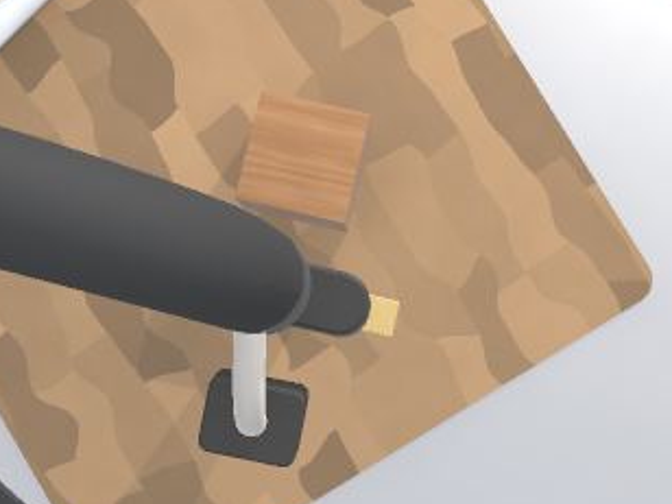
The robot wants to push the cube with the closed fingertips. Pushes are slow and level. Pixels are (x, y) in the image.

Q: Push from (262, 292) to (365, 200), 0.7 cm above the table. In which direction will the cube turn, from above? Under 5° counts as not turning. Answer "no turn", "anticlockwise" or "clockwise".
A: anticlockwise
